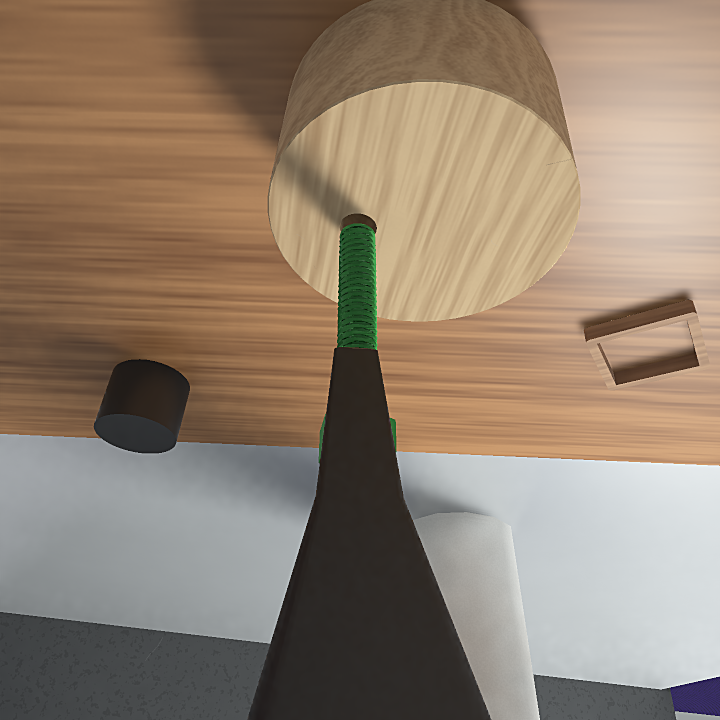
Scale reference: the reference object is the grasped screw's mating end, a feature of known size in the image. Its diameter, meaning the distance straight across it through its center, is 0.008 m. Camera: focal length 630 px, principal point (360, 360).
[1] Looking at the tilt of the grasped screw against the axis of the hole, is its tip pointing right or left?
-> left
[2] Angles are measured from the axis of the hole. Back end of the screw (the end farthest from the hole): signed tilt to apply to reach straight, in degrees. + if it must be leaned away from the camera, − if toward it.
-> -3°
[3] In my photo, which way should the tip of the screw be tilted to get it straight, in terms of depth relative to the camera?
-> Away from the camera
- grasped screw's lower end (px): (357, 235)
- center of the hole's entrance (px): (358, 227)
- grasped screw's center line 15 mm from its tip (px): (357, 288)
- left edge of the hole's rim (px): (339, 226)
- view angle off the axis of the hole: 42°
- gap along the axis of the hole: 2.2 mm
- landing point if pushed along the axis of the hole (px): (358, 228)
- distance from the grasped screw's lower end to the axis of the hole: 0.1 mm
